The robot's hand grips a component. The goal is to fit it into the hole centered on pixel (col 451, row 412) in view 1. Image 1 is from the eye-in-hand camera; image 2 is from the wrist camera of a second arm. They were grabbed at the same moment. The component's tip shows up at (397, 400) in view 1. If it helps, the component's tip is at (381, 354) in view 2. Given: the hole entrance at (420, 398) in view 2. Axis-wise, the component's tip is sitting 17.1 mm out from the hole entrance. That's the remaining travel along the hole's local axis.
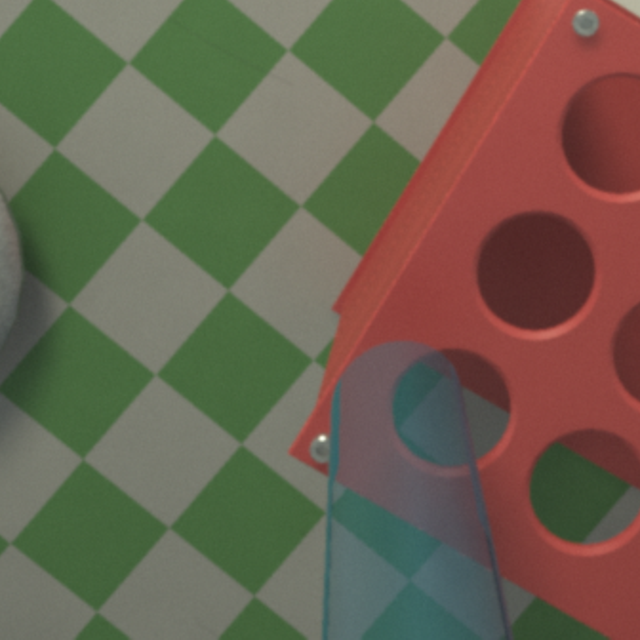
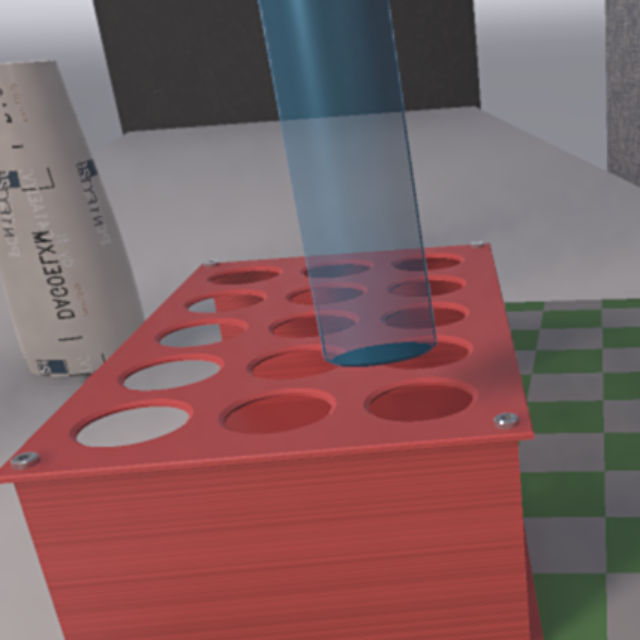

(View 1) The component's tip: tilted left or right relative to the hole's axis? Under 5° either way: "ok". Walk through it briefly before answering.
Tip at (397, 400)
30 mm back along its center line: (407, 527)
If it were straight, that would be at (381, 524)
The difference has a component of 25.7 px right
At about 6.69 px/mm, that's 25.7 / 6.69 = 3.8 mm
Its tail end leans asin(3.8 / 30) = 7° that way, so its tip points left
So: Left
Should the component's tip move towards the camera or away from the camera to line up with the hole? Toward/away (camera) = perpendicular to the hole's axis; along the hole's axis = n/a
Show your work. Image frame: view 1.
View 1: tip at (397, 400), hole at (451, 412)
View 2: tip at (381, 354), hole at (420, 398)
Let g be the gap along the axis, d the offset away from view 1's camera, and s the offset to the right in view 1
s ≈ -10.8 mm
In view 1 it looks -2.0 mm out along the axis: 0.54 g + 0.84 d + 0.04 s = -2.0
In view 2 it looks 10.2 mm out along the axis: 0.93 g + 0.16 d + 0.34 s = 10.2
Solving: g = 17.1 mm, d = -12.9 mm
So: Away
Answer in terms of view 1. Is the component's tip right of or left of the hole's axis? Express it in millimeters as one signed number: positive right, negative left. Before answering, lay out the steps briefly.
Tip at (397, 400), hole at (451, 412)
Gap along the axis ≈ 17.1 mm
Pushed straight in, it lands at (403, 349)
Its miss has a component of 52.3 px left
Scale that way ≈ 4.85 px/mm
Offset = 52.3 / 4.85 = 10.8 mm
So: -10.8
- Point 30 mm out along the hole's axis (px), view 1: (449, 524)
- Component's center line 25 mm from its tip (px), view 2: (362, 235)
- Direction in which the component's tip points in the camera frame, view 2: [0.11, 0.95, 0.31]
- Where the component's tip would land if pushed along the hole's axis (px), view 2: (390, 427)
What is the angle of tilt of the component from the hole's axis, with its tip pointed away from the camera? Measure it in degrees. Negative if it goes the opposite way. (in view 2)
-7
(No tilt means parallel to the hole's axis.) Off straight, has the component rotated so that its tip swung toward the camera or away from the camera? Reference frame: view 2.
Toward the camera
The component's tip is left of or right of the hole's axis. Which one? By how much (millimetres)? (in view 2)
7.5 mm left
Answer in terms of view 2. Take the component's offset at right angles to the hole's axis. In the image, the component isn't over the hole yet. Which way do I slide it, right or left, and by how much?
Right, 7.5 mm
